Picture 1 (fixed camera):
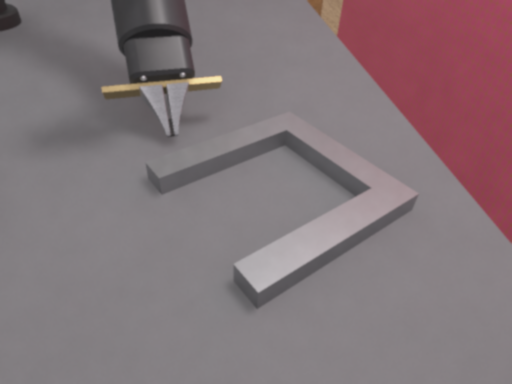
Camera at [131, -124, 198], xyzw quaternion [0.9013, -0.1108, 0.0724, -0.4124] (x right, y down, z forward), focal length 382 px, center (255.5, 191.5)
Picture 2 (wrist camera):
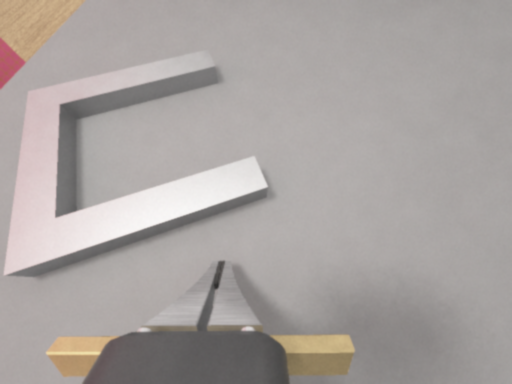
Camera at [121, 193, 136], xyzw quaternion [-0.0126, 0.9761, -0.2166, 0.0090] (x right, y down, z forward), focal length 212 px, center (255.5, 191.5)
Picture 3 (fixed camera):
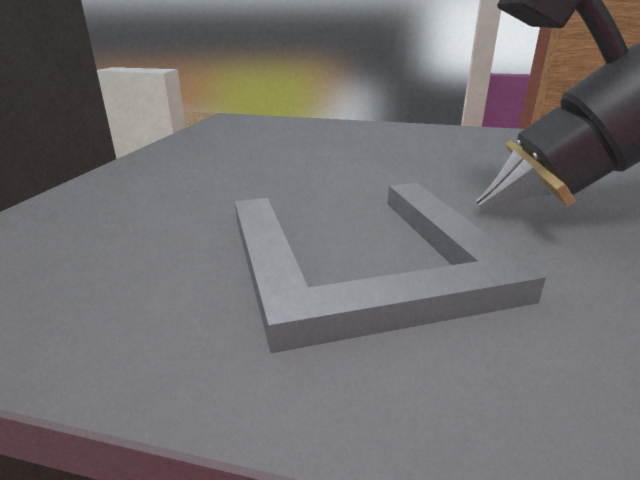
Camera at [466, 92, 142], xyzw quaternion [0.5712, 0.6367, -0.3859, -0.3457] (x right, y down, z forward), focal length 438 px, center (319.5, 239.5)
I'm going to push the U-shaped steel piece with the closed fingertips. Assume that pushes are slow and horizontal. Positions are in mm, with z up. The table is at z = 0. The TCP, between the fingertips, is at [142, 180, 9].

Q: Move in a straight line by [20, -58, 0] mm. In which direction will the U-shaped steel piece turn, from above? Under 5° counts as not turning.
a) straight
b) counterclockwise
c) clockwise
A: b

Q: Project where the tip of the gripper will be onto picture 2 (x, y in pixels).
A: [202, 173]

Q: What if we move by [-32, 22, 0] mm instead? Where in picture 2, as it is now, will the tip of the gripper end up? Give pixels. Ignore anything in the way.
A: [280, 309]

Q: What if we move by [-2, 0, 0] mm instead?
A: [225, 263]
